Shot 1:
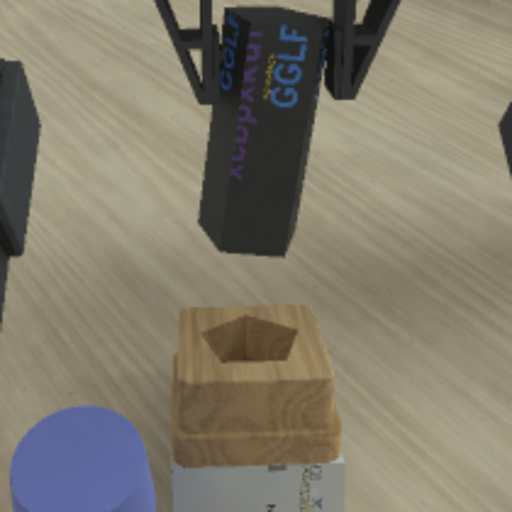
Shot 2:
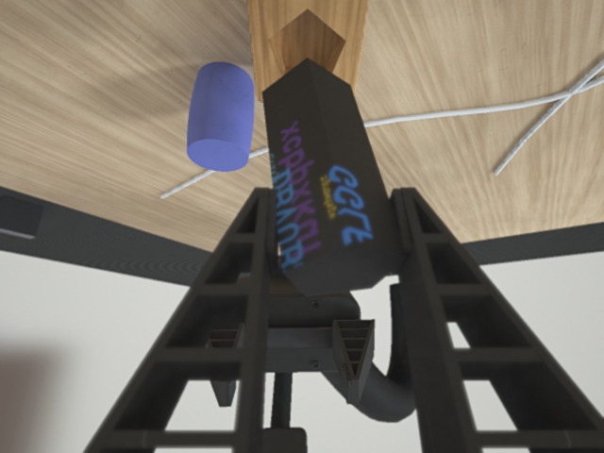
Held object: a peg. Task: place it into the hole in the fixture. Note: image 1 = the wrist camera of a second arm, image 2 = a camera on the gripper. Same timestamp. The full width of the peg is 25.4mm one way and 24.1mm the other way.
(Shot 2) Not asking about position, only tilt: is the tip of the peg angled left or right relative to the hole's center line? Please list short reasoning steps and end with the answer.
Tip at (306, 100)
50 mm back along its center line: (339, 249)
If it were straight, that would be at (308, 238)
The difference has a component of 31.2 px right
At about 4.78 px/mm, that's 31.2 / 4.78 = 6.5 mm
Its tail end leans asin(6.5 / 50) = 7° that way, so its tip points left
Final answer: Left
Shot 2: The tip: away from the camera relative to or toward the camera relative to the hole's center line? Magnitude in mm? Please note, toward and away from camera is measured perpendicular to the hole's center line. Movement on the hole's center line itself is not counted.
0.0 mm
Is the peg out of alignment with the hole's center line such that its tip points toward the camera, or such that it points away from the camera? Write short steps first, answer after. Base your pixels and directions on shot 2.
If it were straight, the peg would be seen about 32° from end-on
It's seen about 38° from end-on
Its tail end leans 38 - 32 = 6° away from the camera, so its tip points toward the camera
Final answer: Toward
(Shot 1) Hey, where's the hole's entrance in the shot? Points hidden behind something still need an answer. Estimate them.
(250, 339)
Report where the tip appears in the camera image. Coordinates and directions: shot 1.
(248, 234)
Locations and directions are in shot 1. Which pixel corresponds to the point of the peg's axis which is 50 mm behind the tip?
(277, 40)
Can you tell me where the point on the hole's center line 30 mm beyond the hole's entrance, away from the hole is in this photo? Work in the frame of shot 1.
(249, 231)
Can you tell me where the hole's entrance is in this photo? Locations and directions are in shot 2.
(306, 53)
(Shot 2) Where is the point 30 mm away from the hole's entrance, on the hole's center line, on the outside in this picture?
(307, 102)
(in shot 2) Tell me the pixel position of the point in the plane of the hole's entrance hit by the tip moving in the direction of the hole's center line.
(305, 53)
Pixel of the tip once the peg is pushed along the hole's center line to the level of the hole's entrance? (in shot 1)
(248, 339)
